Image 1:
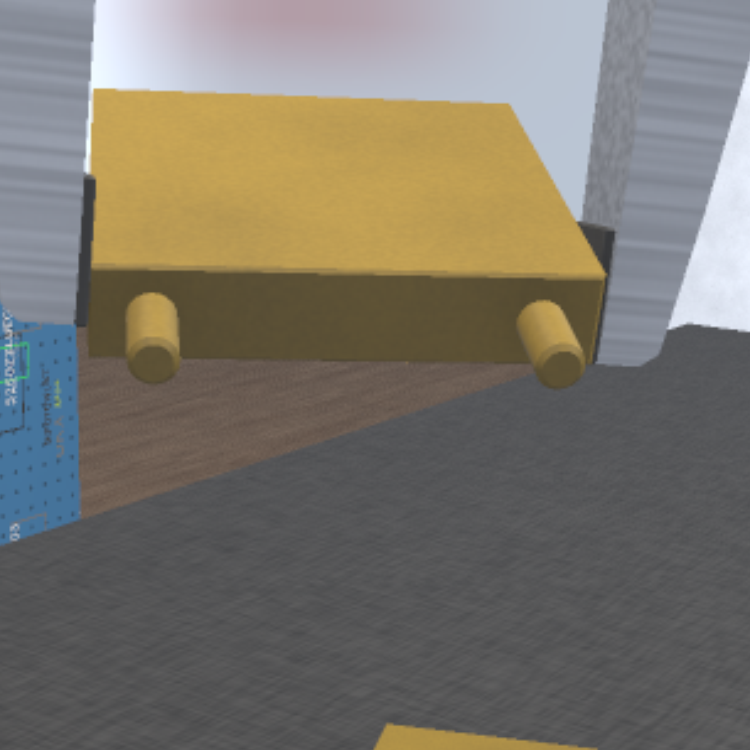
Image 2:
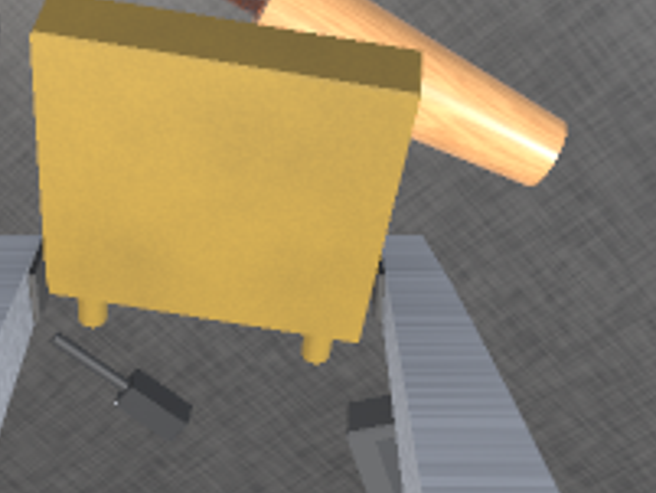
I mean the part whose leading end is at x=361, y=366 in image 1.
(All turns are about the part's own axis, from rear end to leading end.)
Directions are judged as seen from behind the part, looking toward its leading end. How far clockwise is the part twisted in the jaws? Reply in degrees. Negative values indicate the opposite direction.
7
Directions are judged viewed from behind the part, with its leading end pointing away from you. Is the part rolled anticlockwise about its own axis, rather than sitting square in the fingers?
no
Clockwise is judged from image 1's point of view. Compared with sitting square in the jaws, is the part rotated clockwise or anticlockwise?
anticlockwise
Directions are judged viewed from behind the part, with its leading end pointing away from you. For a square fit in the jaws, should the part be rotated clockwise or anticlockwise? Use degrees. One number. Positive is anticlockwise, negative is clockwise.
7
